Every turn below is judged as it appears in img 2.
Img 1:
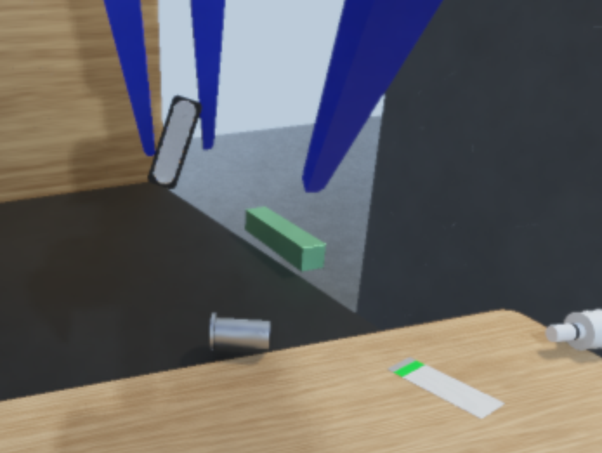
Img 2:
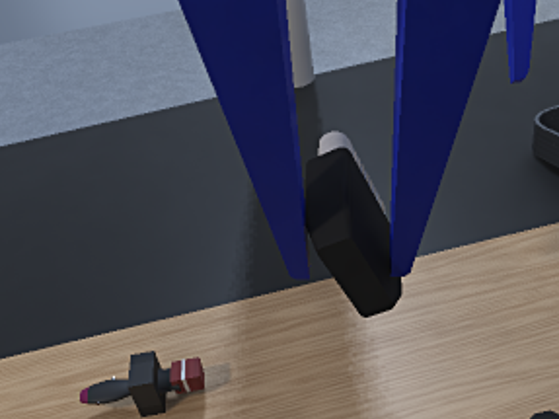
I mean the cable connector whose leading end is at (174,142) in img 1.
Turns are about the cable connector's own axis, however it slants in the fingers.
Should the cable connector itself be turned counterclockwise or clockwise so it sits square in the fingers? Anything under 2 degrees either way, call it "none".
clockwise
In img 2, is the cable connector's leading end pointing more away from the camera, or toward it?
away
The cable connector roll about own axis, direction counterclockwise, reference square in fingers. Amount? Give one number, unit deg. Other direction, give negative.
+24
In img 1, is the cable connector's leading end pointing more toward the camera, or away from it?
toward
